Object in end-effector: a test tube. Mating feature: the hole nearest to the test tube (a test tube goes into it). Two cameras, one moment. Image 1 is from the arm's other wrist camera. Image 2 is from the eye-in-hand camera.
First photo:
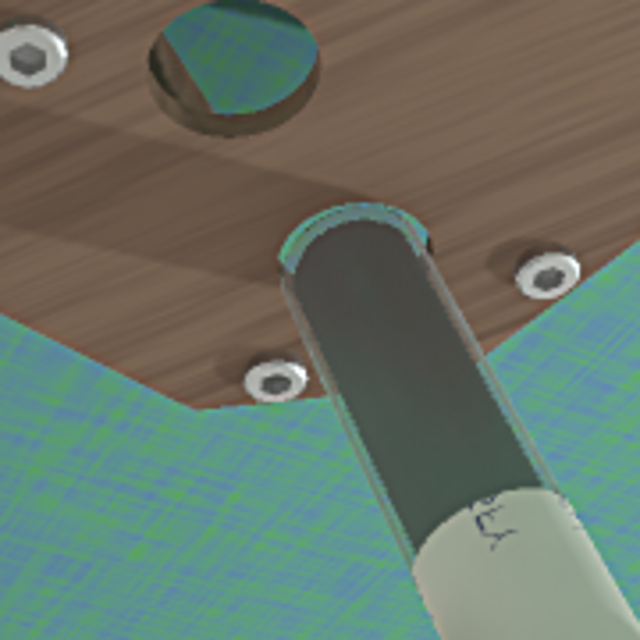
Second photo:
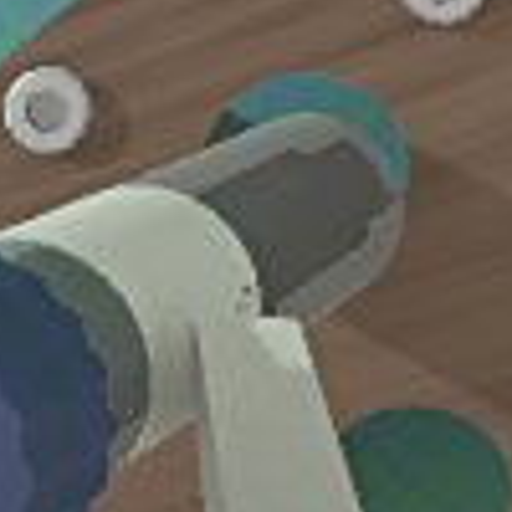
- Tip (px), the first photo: [346, 257]
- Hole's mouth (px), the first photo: [356, 260]
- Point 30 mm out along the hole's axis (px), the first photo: [398, 507]
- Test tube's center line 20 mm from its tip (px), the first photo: [420, 404]
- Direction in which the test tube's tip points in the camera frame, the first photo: [-0.45, -0.63, 0.63]
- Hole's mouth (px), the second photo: [303, 173]
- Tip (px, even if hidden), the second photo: [313, 205]
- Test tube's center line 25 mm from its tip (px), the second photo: [206, 268]
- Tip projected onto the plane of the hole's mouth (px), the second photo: [315, 202]
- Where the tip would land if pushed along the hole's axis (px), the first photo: [345, 246]
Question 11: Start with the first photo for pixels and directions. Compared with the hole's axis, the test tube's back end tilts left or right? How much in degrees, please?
12° right
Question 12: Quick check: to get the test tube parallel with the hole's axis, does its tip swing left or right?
Right
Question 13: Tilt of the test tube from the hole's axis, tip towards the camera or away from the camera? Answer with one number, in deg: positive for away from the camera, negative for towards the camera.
1
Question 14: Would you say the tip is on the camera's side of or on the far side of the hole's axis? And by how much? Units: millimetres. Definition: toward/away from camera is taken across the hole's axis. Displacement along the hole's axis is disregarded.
2.2 mm to the camera's side
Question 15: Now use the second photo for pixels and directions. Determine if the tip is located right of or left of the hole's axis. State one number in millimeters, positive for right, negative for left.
0.9
